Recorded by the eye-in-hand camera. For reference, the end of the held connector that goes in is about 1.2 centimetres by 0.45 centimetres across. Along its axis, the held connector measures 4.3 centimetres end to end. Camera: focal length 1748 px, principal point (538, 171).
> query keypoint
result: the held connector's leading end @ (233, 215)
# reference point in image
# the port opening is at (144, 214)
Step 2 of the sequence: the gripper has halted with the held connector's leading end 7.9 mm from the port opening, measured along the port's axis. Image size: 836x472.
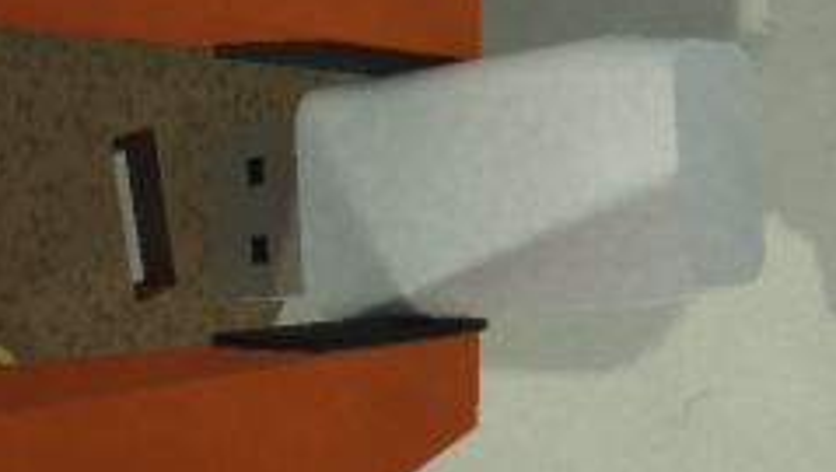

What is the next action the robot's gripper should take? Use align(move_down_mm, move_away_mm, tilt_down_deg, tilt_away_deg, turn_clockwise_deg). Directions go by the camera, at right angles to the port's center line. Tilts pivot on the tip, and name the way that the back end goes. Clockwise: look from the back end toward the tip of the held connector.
align(0.0, -0.1, 4, 16, -13)

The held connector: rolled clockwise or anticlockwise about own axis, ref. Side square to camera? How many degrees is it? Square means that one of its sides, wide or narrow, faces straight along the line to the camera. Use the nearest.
4 degrees clockwise

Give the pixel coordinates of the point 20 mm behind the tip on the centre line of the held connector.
(427, 194)

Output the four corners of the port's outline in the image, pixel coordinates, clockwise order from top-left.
(110, 138), (153, 125), (177, 287), (135, 305)

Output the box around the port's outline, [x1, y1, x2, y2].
[110, 125, 177, 305]

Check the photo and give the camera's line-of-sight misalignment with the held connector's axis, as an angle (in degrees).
37

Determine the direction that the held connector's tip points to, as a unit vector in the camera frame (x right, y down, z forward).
[-0.73, 0.08, 0.68]

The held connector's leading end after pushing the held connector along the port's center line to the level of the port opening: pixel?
(145, 215)

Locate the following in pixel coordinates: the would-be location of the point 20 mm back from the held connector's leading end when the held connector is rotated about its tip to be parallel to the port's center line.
(481, 217)
